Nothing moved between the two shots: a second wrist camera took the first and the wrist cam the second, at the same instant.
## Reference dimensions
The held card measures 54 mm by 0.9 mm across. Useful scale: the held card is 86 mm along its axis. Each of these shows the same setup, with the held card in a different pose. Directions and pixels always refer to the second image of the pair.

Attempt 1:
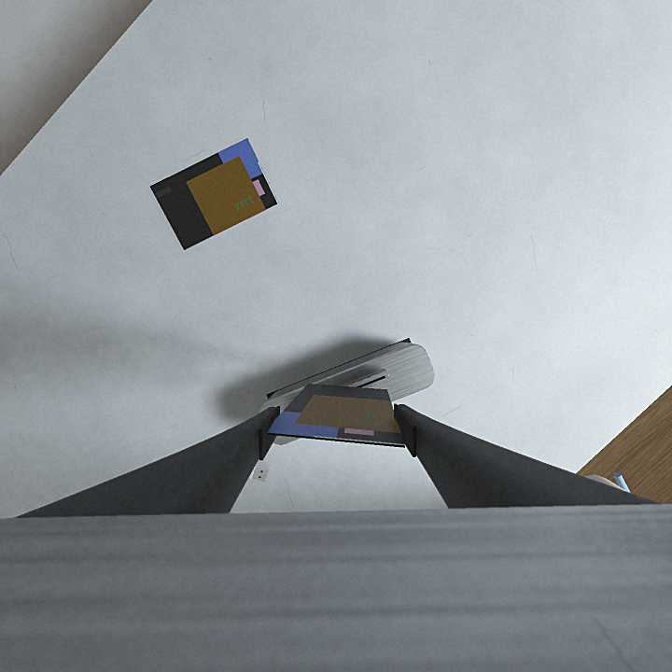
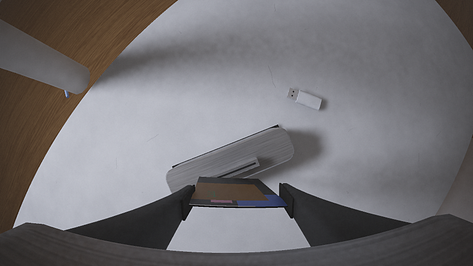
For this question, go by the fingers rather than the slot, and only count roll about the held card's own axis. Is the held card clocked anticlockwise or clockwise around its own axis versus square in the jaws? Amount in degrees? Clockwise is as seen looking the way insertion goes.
4.1° clockwise

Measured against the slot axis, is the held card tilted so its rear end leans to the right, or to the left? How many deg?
6.1° right

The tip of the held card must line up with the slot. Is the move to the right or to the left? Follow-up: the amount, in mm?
1 mm left

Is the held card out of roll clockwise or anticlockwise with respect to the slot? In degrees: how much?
24.8° clockwise

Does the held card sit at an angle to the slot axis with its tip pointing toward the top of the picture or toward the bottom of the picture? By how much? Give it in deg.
2.4° down
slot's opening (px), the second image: [227, 173]

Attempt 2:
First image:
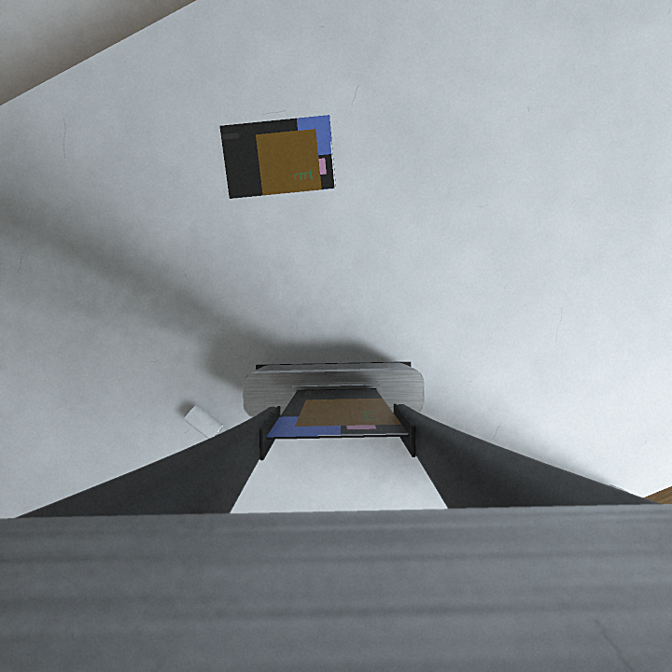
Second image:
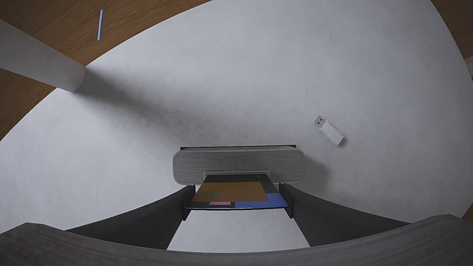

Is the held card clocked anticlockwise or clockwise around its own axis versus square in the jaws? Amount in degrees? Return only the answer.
0.0°

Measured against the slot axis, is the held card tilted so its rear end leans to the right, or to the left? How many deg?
0.0°

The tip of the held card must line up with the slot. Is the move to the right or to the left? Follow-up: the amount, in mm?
0 mm

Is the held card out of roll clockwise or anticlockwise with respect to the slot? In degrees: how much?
0.0°

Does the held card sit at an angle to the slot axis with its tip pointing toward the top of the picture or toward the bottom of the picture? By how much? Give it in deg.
0.0°
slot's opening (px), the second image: [236, 175]

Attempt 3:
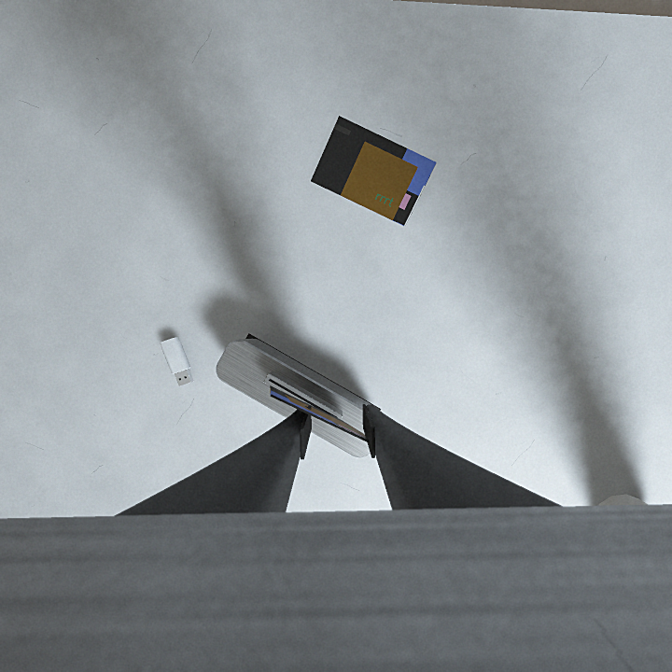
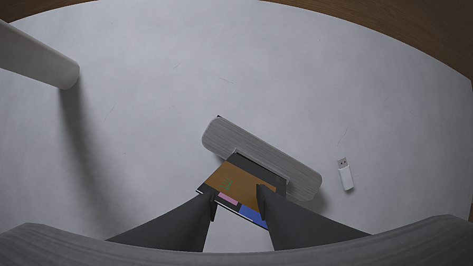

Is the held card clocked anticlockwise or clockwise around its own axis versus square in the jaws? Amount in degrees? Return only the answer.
27.2° clockwise

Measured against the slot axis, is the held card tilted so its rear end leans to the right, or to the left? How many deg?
13.1° left

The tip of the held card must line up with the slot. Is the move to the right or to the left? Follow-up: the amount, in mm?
3 mm right

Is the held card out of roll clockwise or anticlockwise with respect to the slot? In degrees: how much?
2.9° anticlockwise

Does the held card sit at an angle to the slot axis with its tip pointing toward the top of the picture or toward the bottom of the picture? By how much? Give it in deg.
8.3° up
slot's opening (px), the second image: [262, 167]

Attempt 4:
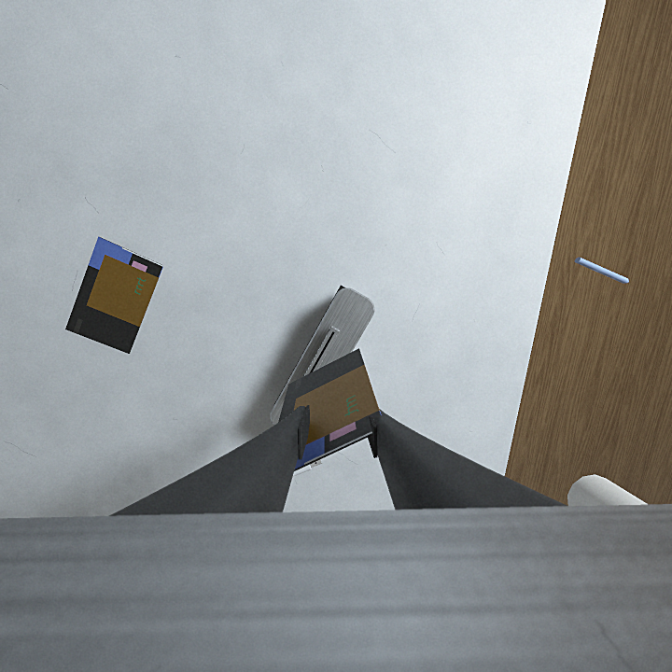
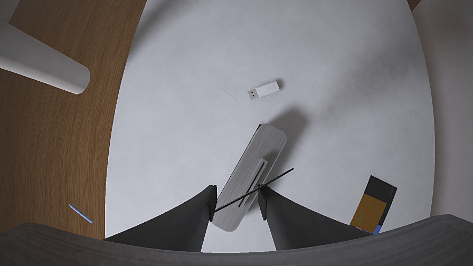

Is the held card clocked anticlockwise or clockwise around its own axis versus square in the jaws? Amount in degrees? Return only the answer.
27.0° anticlockwise

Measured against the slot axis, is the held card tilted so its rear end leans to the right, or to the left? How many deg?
1.2° left

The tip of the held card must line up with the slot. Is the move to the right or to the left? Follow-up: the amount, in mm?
6 mm right

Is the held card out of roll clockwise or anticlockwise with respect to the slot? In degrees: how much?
32.3° clockwise

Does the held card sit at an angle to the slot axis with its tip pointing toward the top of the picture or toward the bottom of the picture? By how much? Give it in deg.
10.8° down
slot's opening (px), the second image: [251, 185]
